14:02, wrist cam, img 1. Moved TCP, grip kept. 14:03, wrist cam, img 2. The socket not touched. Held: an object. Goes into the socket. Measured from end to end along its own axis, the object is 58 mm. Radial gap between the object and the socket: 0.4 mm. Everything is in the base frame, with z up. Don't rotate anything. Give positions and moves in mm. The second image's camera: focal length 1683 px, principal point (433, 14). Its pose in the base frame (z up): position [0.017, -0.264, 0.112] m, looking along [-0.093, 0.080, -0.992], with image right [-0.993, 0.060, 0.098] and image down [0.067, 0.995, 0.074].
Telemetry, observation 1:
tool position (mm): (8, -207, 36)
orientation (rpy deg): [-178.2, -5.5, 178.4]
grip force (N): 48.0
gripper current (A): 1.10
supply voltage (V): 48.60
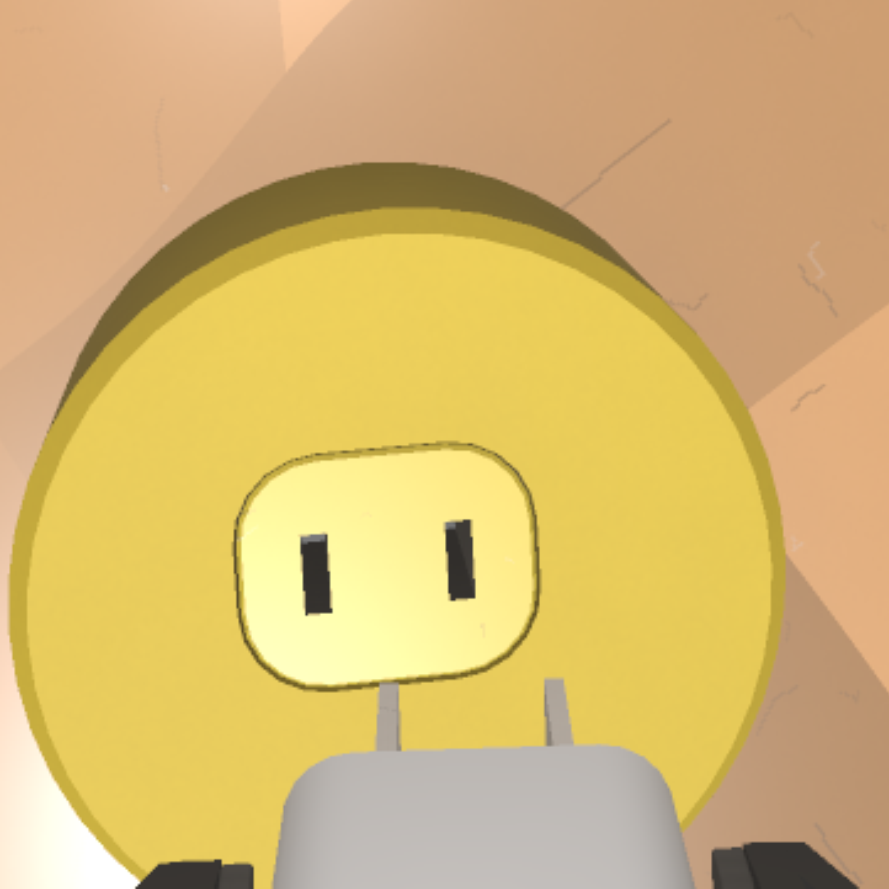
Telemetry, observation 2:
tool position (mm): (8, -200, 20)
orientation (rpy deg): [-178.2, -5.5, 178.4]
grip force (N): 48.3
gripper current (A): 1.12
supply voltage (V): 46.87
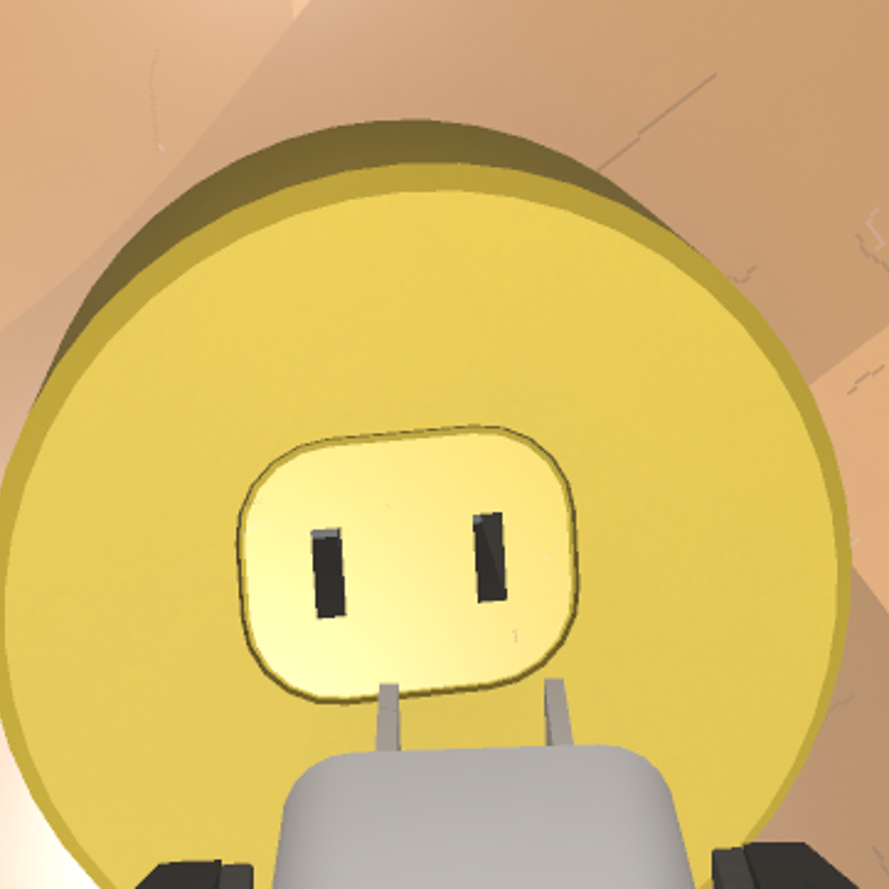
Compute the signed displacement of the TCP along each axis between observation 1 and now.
(0, 7, -16)
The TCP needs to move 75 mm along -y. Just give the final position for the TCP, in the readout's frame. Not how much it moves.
(8, -275, 20)
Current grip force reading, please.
48.3 N
